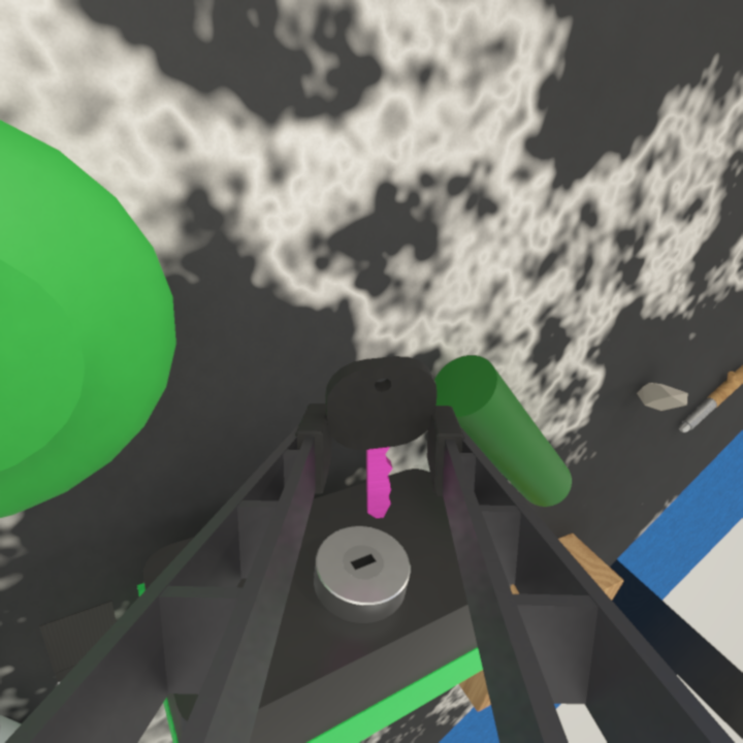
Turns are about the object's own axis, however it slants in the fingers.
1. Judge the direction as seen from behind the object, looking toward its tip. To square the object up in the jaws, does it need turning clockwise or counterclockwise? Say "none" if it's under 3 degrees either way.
clockwise
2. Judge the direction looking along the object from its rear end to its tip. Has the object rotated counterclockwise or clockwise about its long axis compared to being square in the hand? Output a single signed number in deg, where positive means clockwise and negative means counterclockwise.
-10
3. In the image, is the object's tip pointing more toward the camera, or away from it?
away
